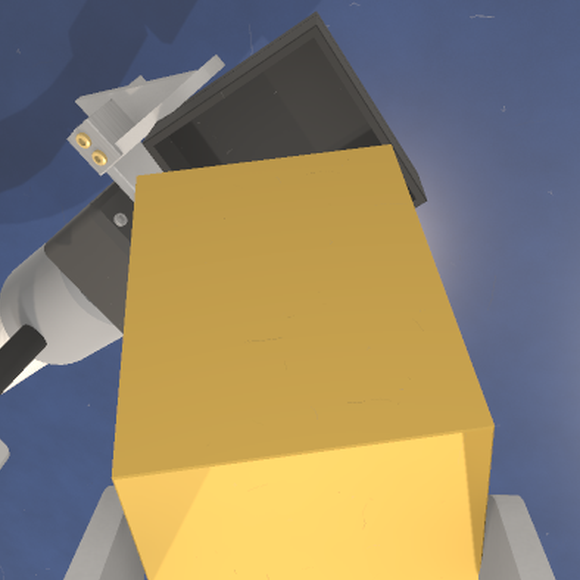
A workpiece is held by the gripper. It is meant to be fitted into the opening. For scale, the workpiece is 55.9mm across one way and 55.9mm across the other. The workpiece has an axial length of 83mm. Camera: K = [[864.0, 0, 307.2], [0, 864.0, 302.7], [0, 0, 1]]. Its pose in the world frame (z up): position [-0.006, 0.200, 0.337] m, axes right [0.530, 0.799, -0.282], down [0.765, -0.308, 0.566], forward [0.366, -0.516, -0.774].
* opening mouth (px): [286, 172]
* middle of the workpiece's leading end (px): [277, 260]
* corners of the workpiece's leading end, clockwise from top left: [136, 175], [391, 143], [394, 332], [180, 360]
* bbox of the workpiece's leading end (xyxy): [136, 143, 394, 360]
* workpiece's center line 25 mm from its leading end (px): [286, 329]
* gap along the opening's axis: 69.2 mm
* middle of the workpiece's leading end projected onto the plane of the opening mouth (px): [286, 173]

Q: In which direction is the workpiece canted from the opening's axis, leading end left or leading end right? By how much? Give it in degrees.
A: 8° left

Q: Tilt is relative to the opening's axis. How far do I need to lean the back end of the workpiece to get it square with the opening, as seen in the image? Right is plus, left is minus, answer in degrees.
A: -8°

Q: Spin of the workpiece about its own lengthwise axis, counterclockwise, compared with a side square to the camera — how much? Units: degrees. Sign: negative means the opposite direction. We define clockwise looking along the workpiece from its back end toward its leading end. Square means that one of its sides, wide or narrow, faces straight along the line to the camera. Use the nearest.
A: 0

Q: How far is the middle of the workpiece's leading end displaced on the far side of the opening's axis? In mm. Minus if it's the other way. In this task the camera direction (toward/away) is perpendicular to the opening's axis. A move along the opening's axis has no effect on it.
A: +0.1

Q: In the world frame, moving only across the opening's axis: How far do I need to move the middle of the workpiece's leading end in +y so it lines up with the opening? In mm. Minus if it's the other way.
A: 0.0

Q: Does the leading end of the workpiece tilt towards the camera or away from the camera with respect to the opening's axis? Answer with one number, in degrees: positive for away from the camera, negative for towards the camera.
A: -13

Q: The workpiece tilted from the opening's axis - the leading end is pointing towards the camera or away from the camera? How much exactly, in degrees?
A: 13° towards

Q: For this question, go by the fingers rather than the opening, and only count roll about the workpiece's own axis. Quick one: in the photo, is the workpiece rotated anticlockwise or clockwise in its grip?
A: It's rotated anticlockwise in its grip.

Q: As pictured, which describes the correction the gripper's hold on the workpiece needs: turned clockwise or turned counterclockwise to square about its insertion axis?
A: It needs to be turned clockwise.

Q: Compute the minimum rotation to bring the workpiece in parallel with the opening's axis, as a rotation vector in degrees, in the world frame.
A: [-1, -15, 5]

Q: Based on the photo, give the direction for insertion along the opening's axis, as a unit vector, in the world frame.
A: [0.00, -0.32, -0.95]

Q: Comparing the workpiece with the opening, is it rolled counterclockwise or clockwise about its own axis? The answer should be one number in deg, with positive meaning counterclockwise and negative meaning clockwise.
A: -28

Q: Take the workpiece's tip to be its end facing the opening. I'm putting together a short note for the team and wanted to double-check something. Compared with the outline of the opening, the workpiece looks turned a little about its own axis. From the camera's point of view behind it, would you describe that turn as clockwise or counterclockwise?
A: Clockwise
